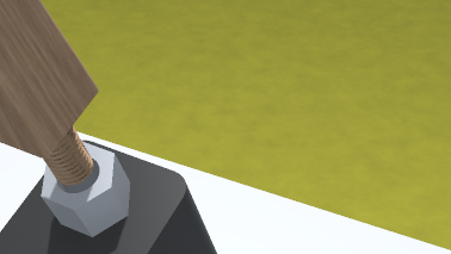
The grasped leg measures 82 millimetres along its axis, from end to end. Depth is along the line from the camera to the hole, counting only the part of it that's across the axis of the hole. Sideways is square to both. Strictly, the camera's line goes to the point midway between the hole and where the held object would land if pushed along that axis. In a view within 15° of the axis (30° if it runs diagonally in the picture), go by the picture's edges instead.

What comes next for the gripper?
It's lined up and straight, so slide it straight in.

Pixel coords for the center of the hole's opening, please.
(78, 174)

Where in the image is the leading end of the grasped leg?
(74, 169)

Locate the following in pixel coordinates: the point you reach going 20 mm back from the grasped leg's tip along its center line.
(43, 119)

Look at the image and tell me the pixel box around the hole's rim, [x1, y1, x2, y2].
[56, 156, 99, 193]

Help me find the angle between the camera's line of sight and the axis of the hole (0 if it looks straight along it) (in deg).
41

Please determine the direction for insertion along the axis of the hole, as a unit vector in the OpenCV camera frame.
[0.16, 0.59, 0.79]

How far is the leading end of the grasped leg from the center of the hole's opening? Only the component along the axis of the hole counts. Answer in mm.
2.4 mm

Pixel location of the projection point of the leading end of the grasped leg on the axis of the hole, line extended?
(74, 169)
